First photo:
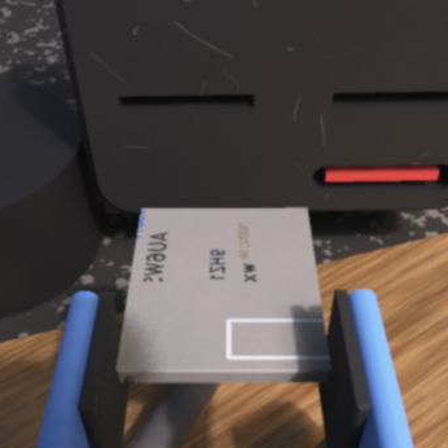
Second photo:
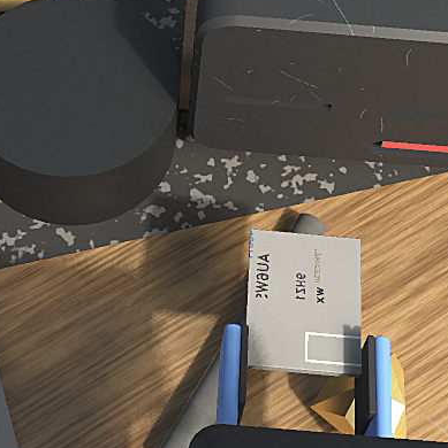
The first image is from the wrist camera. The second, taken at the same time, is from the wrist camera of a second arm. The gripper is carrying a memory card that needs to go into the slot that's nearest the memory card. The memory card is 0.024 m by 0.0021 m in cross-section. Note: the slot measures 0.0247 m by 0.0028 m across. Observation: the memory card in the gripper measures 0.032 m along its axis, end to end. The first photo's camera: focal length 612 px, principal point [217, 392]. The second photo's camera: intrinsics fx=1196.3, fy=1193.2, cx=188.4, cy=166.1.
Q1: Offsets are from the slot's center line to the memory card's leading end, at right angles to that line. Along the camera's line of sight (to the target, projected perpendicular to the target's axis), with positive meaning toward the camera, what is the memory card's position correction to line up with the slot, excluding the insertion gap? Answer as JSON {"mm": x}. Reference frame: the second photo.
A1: {"mm": -0.9}
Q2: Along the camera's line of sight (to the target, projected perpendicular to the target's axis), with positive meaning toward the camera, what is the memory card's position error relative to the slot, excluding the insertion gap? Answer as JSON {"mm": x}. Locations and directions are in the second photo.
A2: {"mm": 0.9}
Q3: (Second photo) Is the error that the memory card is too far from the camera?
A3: No
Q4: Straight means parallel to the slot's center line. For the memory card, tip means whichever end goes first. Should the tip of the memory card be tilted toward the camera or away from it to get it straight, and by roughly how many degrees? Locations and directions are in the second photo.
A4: Toward the camera, 3°
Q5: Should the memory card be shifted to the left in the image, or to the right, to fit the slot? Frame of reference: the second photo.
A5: It should be shifted to the left.
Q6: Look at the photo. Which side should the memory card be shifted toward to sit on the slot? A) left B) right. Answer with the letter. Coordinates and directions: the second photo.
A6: A
